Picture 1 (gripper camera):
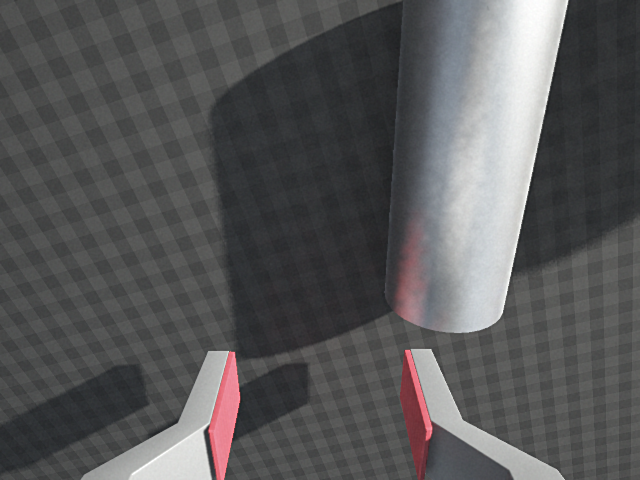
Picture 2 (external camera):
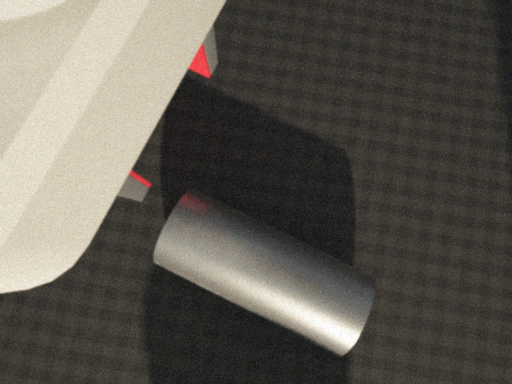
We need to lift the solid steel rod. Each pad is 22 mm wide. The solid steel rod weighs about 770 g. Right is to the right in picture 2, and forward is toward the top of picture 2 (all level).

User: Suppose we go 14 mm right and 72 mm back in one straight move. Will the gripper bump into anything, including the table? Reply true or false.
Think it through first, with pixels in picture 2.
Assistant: Path of the gripper's tip: (160, 119) to (185, 276)
Height above the table: 23 mm to 23 mm
After 30 mm, a finger hits the solid steel rod at (154, 251).
Answer: true
